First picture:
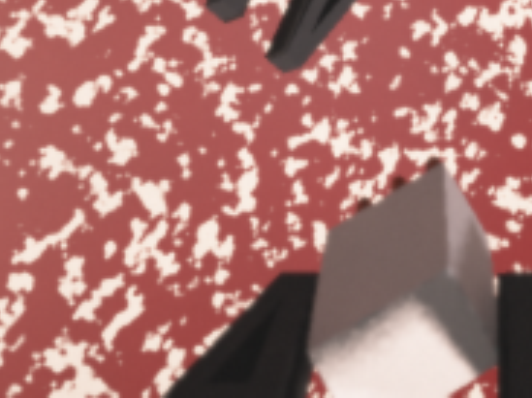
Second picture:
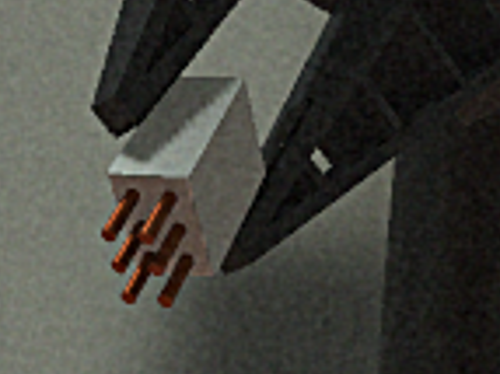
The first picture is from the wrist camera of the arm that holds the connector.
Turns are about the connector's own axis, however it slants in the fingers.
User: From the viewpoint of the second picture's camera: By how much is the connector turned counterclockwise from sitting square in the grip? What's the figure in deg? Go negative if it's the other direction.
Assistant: -29
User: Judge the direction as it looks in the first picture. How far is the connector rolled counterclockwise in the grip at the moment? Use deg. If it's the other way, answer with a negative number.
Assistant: 29
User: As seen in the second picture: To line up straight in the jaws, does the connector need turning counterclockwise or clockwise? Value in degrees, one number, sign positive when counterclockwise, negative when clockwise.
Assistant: 29
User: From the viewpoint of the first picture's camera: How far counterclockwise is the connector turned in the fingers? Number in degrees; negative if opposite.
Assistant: 29
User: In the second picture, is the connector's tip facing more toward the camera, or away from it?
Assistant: toward
